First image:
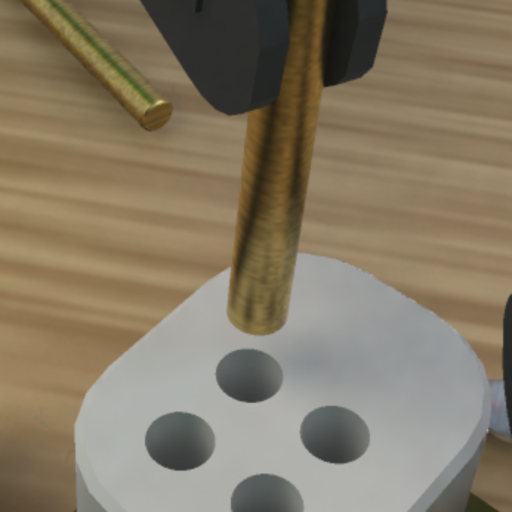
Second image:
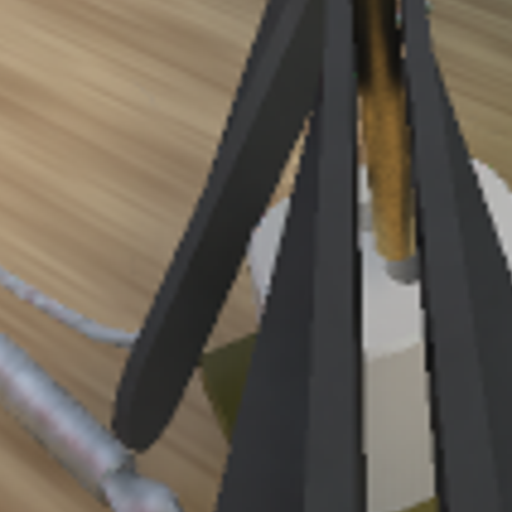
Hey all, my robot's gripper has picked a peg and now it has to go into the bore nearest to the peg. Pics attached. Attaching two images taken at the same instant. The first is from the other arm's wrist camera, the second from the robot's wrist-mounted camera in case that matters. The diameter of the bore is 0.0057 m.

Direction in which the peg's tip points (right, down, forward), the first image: [-0.05, 0.75, 0.66]
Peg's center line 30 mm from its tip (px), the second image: (376, 39)
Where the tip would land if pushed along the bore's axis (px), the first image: (252, 354)
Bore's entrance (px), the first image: (249, 375)
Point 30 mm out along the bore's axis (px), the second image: (395, 67)
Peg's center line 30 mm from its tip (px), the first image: (294, 29)
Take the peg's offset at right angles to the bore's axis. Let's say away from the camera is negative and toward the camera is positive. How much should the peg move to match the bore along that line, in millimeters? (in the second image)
-2 mm
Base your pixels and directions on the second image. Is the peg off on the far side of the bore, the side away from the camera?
No
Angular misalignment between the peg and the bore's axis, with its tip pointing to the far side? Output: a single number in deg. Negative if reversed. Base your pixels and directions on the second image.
-1
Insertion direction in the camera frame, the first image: [-0.03, 0.75, 0.66]
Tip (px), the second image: (396, 246)
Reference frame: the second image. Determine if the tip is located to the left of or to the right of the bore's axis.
Left
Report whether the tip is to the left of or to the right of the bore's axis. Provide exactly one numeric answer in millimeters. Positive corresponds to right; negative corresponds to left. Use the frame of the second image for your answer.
-1
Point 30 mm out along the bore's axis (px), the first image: (276, 106)
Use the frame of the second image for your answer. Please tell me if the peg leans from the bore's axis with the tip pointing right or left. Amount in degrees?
Right, 1 deg
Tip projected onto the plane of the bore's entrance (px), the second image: (398, 278)
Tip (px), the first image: (256, 313)
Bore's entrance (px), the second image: (408, 265)
